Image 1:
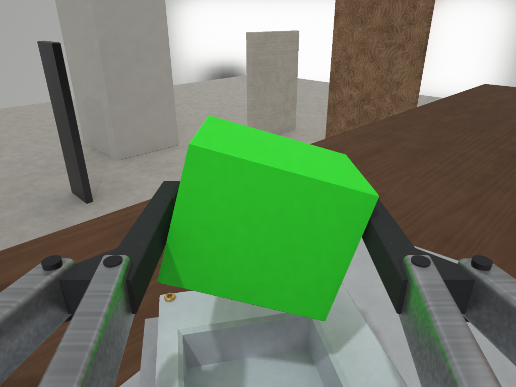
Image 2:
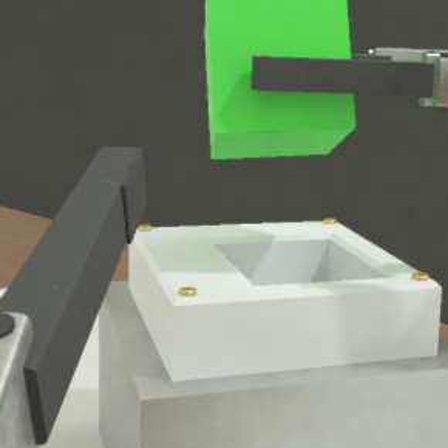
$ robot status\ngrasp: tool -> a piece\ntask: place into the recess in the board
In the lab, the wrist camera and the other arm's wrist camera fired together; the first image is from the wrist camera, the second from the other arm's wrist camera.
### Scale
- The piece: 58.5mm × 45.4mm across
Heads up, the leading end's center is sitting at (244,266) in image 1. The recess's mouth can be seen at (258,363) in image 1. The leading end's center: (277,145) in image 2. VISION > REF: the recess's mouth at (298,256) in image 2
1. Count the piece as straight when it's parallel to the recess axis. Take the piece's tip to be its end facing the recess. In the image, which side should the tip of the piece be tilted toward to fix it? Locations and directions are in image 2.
Left

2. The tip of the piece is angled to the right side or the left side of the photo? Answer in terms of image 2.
It is angled to the right side.

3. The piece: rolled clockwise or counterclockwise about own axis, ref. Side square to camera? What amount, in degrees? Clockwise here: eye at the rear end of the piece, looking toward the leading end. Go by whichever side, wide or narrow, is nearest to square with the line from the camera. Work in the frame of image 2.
counterclockwise, 6°

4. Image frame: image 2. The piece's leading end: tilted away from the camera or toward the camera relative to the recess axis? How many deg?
toward, 16°

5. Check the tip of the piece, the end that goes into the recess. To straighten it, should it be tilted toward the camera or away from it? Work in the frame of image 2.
Away from it

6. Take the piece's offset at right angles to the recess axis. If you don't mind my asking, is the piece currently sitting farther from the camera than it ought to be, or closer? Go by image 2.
closer

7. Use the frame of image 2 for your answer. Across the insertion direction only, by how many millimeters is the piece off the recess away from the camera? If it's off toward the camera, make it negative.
-6 mm

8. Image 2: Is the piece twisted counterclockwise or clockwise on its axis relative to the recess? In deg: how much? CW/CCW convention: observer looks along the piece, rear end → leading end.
clockwise, 12°

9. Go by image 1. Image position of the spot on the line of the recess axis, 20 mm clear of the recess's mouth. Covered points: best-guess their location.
(258,326)

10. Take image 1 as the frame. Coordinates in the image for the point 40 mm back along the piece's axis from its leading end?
(274,173)

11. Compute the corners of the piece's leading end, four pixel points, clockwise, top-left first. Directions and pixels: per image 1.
(183,224), (307,255), (322,321), (159,282)

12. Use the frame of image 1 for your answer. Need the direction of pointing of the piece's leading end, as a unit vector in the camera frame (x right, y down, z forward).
[-0.28, 0.90, 0.34]

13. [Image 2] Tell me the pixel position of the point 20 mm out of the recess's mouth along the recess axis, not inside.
(300,202)

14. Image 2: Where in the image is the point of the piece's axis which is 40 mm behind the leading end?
(270,34)

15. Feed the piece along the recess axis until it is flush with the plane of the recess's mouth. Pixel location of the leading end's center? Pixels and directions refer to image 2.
(273,260)

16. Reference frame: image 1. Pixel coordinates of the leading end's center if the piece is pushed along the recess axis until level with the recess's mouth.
(246,344)

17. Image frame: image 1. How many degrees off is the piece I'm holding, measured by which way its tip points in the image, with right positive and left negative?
-16°

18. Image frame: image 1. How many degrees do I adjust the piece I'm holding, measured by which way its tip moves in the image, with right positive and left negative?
16°
